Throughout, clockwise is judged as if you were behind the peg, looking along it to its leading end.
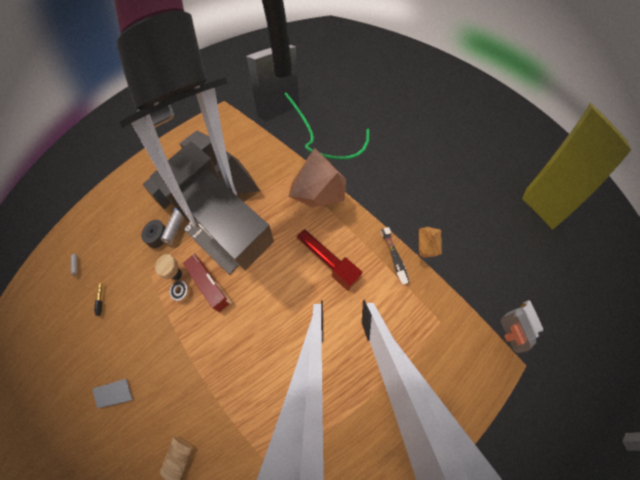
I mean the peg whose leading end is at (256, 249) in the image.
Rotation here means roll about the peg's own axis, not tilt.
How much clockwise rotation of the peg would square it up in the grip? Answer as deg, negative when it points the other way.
-12.6
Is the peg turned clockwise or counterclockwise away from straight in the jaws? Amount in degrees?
clockwise, 12.6°
